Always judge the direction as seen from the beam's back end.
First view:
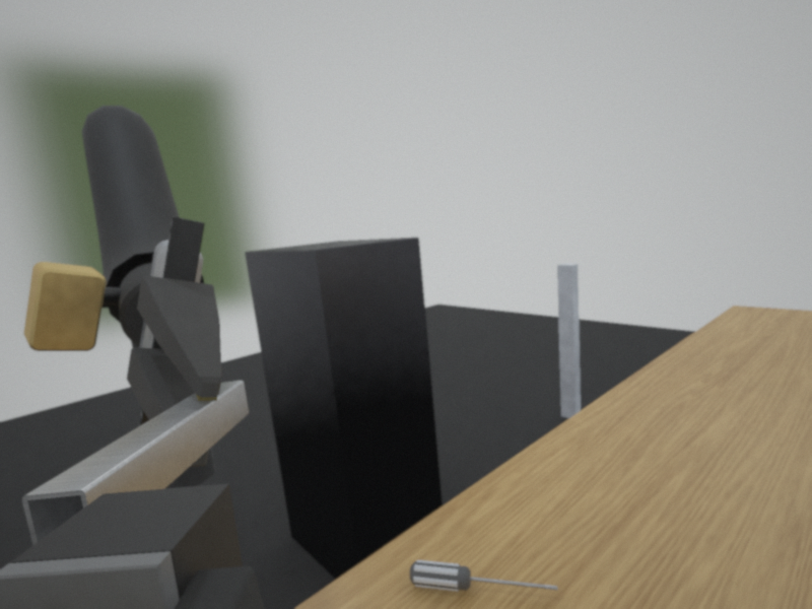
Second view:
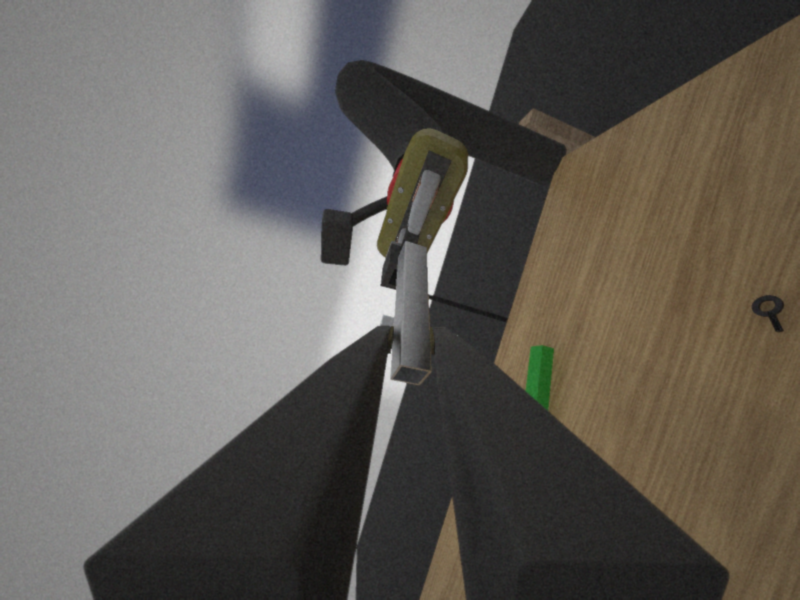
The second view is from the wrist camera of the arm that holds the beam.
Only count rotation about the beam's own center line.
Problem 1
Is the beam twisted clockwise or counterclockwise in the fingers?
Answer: Clockwise

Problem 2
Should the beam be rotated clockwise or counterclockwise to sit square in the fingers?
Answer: Counterclockwise
